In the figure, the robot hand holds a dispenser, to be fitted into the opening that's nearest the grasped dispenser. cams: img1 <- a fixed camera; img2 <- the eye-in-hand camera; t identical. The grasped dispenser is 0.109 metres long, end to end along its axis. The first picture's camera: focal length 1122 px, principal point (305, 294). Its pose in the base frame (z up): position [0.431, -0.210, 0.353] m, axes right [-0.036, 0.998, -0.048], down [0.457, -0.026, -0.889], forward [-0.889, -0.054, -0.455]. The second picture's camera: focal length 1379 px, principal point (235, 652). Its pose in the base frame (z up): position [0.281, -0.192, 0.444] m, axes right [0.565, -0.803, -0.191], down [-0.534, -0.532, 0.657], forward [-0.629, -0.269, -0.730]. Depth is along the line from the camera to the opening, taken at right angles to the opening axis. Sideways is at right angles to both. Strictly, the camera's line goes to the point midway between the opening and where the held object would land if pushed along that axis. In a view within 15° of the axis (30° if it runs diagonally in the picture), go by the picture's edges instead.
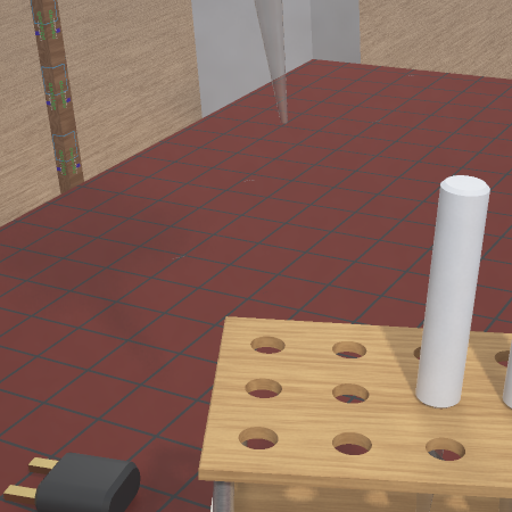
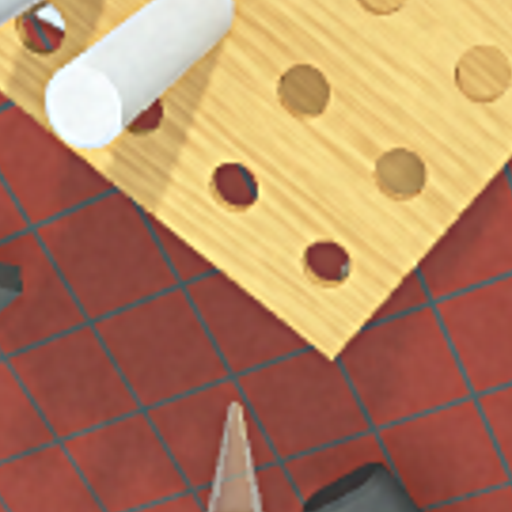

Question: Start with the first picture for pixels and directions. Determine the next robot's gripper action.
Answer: Tilt the dispenser's rear end 9 degrees to the right and 15 degrees away from the viewer, pivoting on its tip. Move the dispenser 1 mm to the left and 3 mm away from the viewer. Then guide it straight in.
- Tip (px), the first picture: (284, 121)
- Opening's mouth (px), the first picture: (267, 344)
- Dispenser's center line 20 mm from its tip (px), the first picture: (274, 49)
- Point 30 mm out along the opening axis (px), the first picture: (272, 245)
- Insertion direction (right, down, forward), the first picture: [-0.06, 0.89, 0.46]
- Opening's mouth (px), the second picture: (326, 264)
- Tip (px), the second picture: (235, 408)
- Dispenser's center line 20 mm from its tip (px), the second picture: (235, 459)
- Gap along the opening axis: 65 mm
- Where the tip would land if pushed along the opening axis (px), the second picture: (329, 247)
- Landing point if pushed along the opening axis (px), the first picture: (272, 350)
